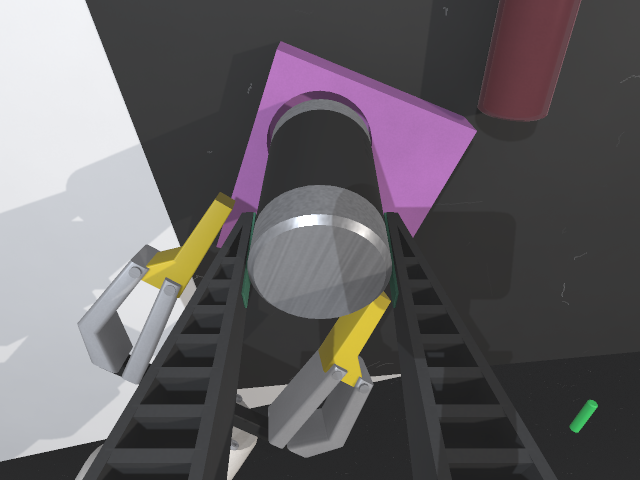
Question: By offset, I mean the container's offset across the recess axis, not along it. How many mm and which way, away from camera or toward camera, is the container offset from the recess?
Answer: 1.7 mm toward the camera.
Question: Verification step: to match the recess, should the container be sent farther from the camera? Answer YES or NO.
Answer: YES
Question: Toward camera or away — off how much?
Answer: 1.7 mm toward the camera.
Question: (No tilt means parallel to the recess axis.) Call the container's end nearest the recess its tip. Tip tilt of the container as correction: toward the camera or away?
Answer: As correction, the tip should be tilted 7° away from the camera.
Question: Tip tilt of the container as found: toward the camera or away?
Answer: As found, the tip is tilted 7° toward the camera.
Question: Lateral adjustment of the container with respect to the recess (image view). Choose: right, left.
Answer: Left
